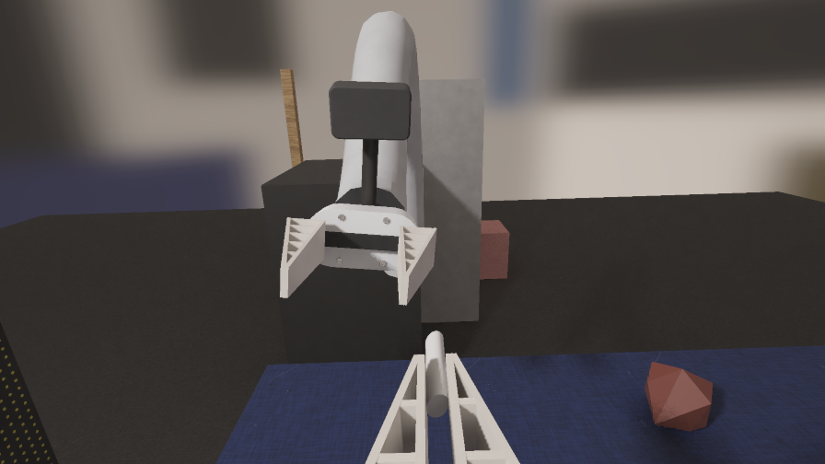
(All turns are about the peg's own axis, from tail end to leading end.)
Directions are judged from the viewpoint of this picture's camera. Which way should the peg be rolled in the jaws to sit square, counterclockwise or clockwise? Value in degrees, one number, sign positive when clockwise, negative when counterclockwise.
-22.7

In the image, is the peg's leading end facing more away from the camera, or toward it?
away
